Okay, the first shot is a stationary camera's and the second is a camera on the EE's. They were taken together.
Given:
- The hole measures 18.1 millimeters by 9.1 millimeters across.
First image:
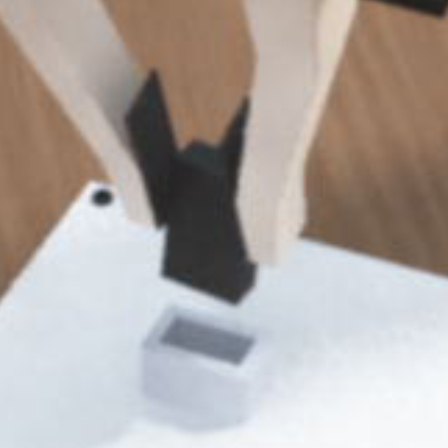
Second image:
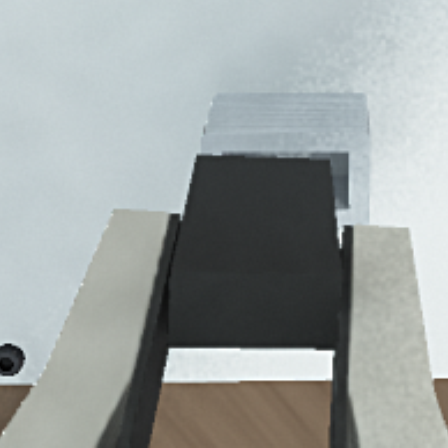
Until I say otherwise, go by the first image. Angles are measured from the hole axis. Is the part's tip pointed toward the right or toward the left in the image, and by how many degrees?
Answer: Toward the left, 5°

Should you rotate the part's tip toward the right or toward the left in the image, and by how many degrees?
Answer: Toward the right, 5°

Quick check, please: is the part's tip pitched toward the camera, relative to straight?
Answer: Yes

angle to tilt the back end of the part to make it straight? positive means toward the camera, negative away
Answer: +3°

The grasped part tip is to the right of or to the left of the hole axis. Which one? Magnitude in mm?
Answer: 0.3 mm left

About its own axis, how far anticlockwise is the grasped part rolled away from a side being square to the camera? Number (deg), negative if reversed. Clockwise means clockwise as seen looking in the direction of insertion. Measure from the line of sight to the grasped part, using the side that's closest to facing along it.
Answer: -23

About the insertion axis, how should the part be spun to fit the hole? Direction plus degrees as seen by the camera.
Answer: CCW 4°

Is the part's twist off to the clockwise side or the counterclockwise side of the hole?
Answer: clockwise

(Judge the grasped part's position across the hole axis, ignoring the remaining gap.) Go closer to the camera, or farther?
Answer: Closer.

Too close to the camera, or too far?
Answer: Too far.
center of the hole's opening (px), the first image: [207, 340]
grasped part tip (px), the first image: [207, 281]
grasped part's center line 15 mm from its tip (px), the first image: [215, 219]
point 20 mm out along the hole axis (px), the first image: [209, 262]
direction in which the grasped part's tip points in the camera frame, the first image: [-0.04, 0.68, 0.73]
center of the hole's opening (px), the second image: [286, 181]
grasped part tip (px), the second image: [261, 186]
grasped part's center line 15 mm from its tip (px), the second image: [258, 245]
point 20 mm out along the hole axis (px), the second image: [276, 266]
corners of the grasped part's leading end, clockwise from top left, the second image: [196, 154], [330, 158], [325, 218], [193, 215]
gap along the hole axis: 10.5 mm
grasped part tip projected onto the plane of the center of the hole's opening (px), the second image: [267, 147]
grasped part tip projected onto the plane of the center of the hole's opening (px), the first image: [206, 321]
